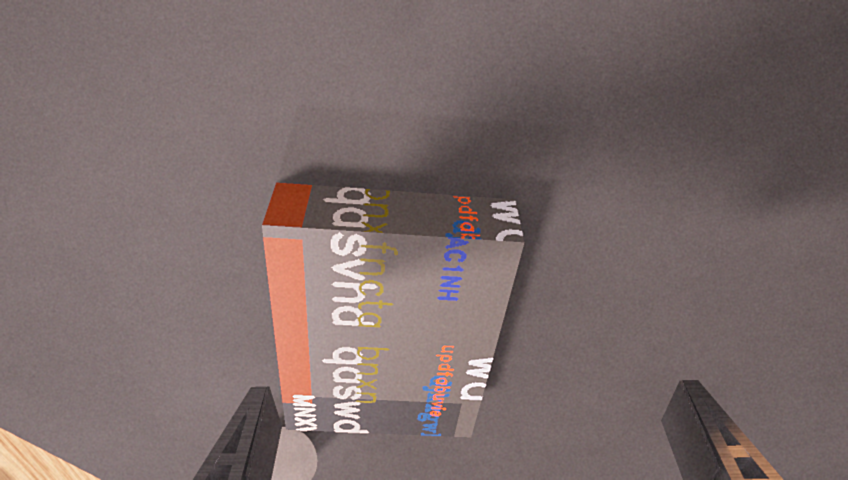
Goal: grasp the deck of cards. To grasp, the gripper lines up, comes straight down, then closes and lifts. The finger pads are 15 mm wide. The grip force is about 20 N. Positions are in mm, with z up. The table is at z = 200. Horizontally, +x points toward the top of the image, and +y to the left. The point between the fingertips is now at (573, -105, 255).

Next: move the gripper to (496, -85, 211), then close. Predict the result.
It's held firmly, and lifts cleanly.
